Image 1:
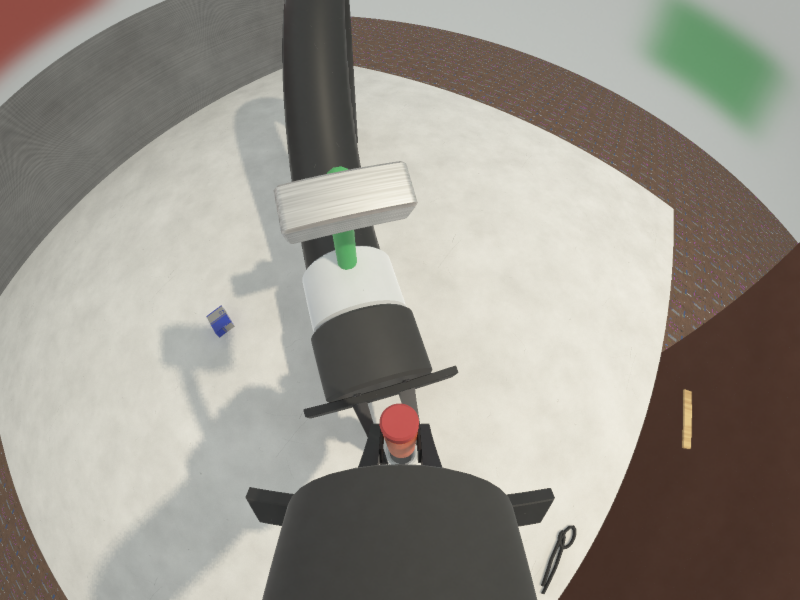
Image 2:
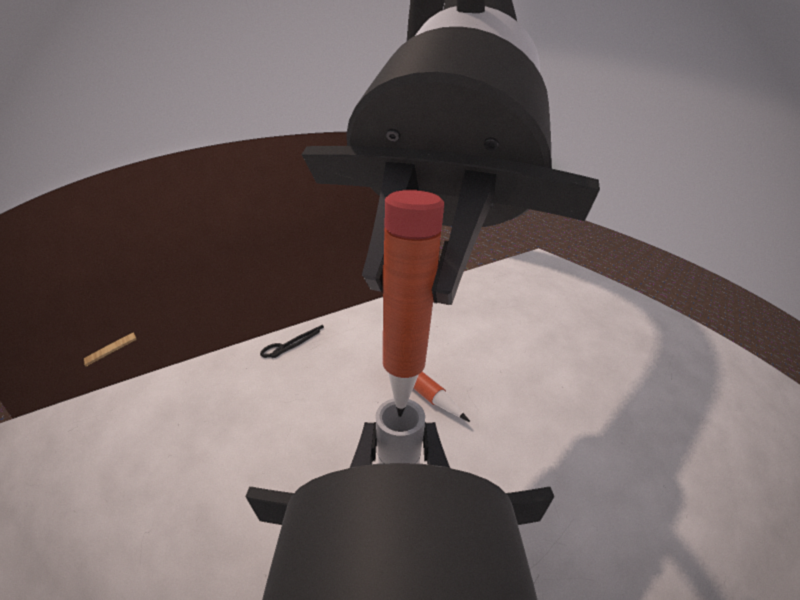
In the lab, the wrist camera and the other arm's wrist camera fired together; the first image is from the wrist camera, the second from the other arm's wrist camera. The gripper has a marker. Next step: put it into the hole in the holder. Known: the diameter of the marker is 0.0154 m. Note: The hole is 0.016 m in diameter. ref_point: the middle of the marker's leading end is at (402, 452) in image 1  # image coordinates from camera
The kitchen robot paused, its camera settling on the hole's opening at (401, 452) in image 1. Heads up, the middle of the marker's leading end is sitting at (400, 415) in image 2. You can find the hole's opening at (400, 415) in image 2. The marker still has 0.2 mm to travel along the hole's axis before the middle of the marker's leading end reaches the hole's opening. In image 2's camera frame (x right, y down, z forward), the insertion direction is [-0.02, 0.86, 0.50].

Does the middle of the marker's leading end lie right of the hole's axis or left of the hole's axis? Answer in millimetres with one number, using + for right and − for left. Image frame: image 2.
0
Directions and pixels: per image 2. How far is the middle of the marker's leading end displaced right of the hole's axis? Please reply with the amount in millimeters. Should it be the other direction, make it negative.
0
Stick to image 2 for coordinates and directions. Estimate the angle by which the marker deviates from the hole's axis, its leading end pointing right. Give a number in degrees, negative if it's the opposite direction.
-1
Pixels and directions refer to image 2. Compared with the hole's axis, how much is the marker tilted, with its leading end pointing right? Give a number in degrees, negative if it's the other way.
-1
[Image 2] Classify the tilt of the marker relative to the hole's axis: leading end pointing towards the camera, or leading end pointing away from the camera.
Away
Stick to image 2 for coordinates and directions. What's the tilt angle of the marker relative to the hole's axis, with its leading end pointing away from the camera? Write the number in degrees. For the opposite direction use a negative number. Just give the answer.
4
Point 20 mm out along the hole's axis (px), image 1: (402, 449)
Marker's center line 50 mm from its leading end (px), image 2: (406, 324)
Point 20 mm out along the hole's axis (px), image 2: (401, 383)
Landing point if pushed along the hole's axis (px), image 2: (400, 415)
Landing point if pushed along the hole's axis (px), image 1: (402, 452)
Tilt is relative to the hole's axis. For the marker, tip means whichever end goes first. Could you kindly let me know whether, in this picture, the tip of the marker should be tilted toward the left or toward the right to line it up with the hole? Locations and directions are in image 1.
The tip should be tilted toward the left.
